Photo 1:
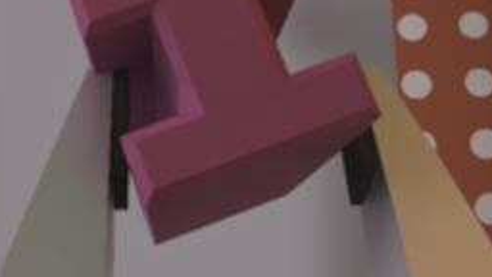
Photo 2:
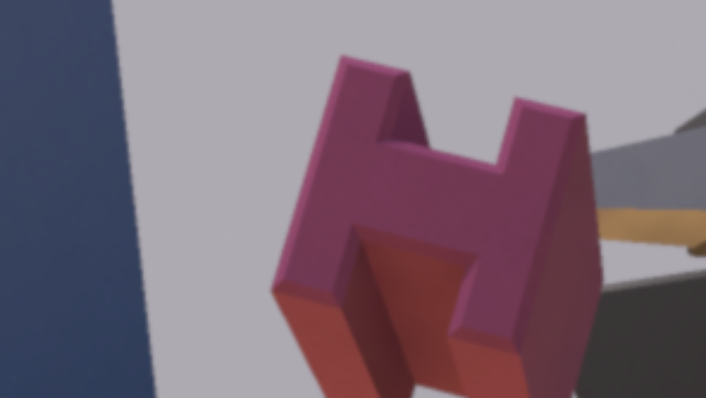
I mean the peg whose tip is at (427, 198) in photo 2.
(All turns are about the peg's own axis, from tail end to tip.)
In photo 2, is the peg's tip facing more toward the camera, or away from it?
Toward

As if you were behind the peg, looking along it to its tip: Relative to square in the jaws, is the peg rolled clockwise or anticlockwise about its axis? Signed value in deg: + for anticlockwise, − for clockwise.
19.8

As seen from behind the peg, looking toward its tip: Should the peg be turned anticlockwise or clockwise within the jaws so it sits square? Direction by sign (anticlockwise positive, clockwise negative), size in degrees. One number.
-19.8

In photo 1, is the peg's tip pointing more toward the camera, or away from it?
Away
